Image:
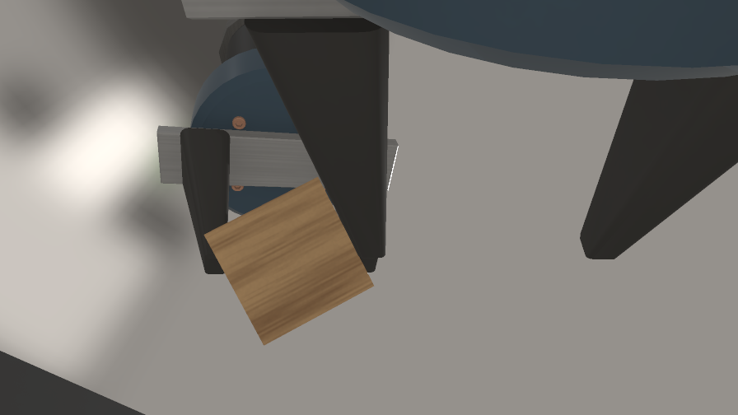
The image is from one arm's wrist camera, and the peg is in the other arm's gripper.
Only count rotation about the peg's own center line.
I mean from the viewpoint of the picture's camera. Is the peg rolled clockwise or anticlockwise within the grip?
anticlockwise
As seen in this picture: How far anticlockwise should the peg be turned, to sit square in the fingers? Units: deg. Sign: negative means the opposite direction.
-29
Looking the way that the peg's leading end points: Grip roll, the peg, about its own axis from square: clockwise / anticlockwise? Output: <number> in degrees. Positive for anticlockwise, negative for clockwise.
-29
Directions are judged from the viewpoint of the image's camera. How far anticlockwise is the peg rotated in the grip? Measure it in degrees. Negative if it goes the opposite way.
29
